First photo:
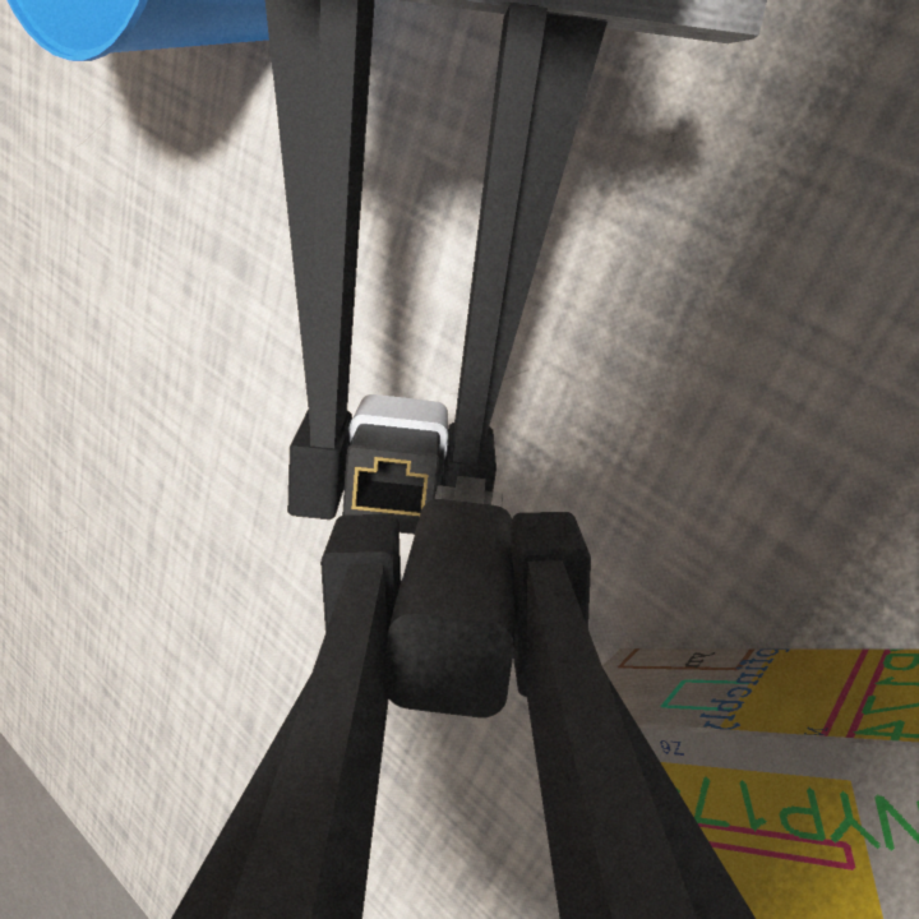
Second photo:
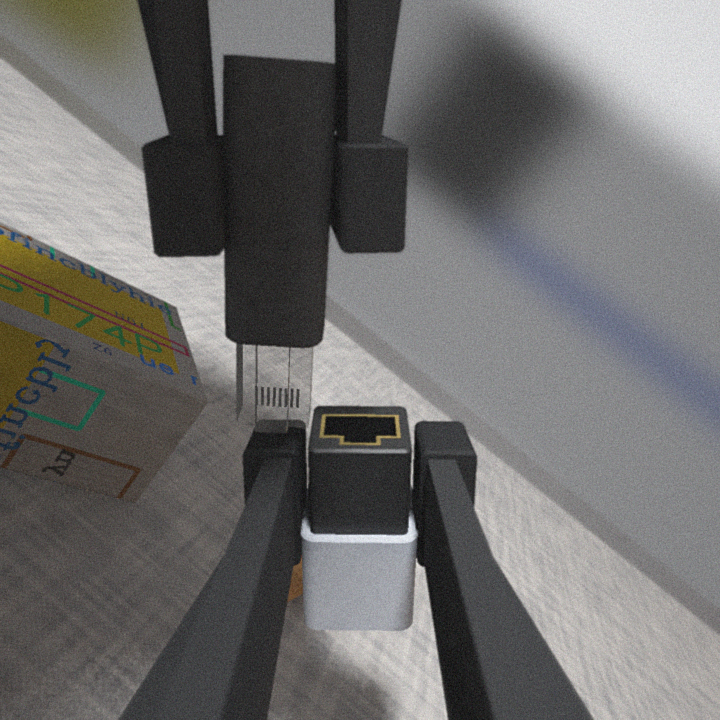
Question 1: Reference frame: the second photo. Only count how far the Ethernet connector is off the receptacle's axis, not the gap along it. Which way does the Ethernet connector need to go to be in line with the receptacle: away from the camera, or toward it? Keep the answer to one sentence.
It needs to go toward the camera.
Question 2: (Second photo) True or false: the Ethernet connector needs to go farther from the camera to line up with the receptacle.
False
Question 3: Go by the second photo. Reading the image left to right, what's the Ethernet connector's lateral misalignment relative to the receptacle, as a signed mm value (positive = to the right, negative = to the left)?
-14.1 mm
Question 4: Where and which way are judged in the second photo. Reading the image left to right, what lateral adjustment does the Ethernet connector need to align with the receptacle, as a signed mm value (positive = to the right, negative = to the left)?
+14.1 mm
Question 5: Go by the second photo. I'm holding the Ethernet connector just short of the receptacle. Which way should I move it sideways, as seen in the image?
Right.
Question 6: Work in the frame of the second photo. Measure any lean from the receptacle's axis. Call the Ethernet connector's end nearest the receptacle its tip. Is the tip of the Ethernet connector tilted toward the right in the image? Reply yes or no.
no
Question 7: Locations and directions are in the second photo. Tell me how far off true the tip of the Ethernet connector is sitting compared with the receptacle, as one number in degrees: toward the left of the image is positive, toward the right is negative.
4°
